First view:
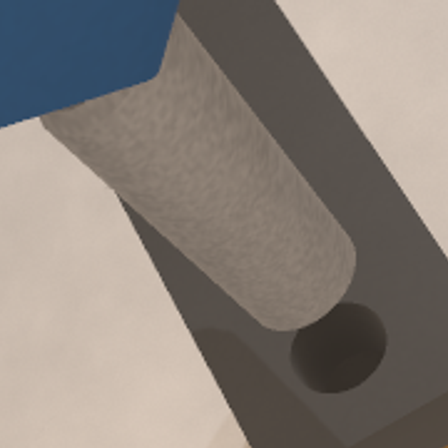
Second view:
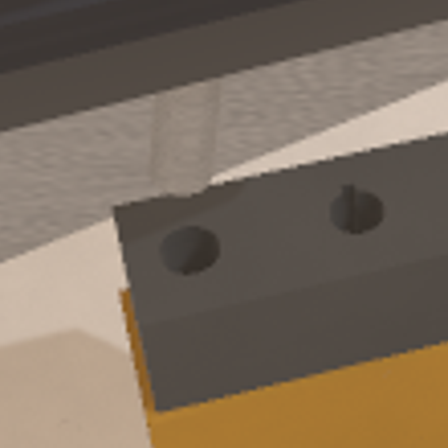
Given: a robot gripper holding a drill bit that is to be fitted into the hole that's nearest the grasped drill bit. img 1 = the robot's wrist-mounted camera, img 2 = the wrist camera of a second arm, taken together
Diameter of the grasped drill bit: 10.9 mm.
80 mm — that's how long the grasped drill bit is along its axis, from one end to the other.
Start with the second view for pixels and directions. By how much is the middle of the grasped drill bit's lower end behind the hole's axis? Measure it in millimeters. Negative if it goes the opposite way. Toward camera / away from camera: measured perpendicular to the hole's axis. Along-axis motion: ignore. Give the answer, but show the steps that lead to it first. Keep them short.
The second view: leading end at (180, 178), hole at (189, 250)
The first view: leading end at (304, 283), hole at (337, 348)
Let g be the gap along the axis, d the offset away from the second view's camera, and s the offset to the right in the second view
s ≈ 0.3 mm
In the second view it looks 12.1 mm out along the axis: 0.65 g + 0.76 d = 12.1
In the first view it looks 1.1 mm across the axis (right is positive): -0.99 d + 0.15 s = 1.1
Solving: g = 19.9 mm, d = -1.1 mm
Answer: -1.1
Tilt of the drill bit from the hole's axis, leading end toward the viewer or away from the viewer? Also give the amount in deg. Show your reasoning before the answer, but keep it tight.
Leading end at (180, 178)
10 mm back along its center line: (184, 132)
If it were straight, that would be at (173, 137)
The difference has a component of 4.5 px away from the viewer
At about 4.32 px/mm, that's 4.5 / 4.32 = 1.0 mm
Its top leans asin(1.0 / 10) = 6° that way, so its leading end points toward the viewer
Answer: Toward, 6°
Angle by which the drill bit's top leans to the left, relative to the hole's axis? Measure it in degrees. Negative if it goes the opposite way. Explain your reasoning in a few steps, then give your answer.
Leading end at (180, 178)
10 mm back along its center line: (184, 132)
If it were straight, that would be at (173, 137)
The difference has a component of 11.6 px to the right
At about 6.08 px/mm, that's 11.6 / 6.08 = 1.9 mm
Its top leans asin(1.9 / 10) = 11° that way, so its leading end points to the left
Answer: -11
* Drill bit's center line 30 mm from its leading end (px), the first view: (136, 102)
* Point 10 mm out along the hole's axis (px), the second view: (183, 212)
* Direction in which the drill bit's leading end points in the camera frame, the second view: [-0.15, 0.78, 0.60]
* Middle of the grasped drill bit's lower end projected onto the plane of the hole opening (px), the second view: (192, 254)
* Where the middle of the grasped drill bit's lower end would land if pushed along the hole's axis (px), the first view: (344, 341)
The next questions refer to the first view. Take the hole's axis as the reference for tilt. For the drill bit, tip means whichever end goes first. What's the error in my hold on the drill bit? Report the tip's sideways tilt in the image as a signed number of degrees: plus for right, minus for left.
10°
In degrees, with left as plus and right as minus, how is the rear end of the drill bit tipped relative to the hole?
+10°
